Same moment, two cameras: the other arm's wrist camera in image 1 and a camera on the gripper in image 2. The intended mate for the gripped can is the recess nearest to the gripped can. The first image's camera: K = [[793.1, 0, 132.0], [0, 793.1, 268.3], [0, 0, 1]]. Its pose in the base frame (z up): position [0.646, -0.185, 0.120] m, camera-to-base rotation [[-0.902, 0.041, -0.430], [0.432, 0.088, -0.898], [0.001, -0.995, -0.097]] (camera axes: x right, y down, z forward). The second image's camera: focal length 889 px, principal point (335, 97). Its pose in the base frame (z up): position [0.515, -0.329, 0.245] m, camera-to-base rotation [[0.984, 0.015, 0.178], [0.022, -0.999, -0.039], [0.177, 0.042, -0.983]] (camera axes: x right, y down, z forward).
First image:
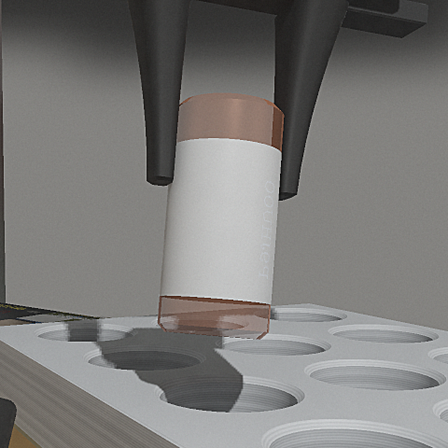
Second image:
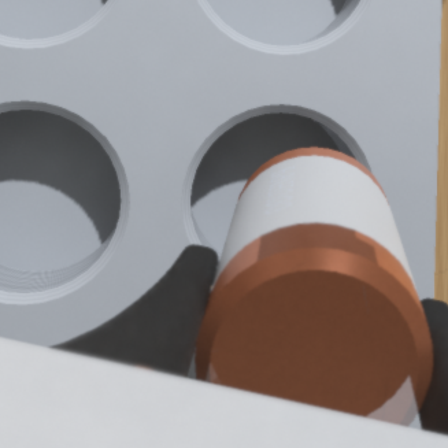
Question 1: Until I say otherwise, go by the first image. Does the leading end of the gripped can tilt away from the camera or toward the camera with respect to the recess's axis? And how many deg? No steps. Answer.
toward, 10°

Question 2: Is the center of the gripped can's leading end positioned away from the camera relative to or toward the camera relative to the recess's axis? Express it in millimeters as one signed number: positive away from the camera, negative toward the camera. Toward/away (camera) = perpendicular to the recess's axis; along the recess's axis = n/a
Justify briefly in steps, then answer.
Leading end at (212, 335), recess at (228, 391)
Gap along the axis ≈ 15.0 mm
Pushed straight in, it lands at (211, 392)
Its miss has a component of 1.2 px toward the camera
Scale that way ≈ 0.96 px/mm
Offset = 1.2 / 0.96 = 1.2 mm
Answer: -1.2
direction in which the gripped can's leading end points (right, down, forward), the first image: [-0.08, 0.99, -0.07]
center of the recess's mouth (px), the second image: (280, 201)
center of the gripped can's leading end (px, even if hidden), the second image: (312, 221)
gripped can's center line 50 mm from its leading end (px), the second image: (313, 333)
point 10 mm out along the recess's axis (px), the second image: (286, 210)
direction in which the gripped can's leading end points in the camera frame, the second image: [-0.03, -0.16, 0.99]
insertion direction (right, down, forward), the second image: [-0.18, -0.04, 0.98]
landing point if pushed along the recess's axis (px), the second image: (301, 207)
